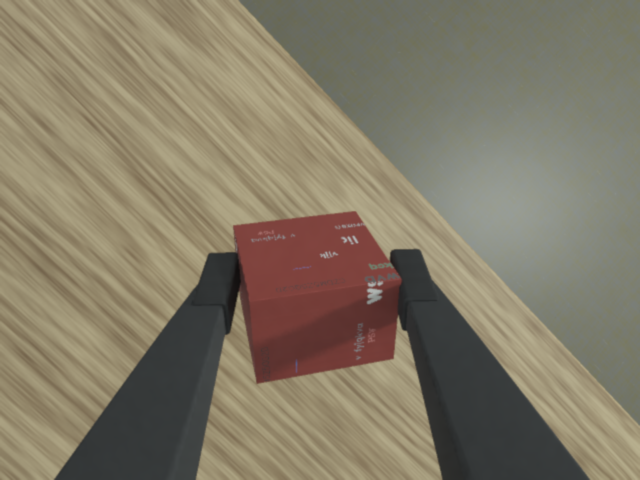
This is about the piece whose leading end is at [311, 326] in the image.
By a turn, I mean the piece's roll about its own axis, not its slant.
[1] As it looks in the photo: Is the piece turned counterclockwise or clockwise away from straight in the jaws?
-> Counterclockwise

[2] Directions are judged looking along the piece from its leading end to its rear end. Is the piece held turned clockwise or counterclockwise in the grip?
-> Clockwise

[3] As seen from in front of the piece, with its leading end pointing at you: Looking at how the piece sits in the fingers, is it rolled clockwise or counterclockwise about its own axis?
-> Clockwise
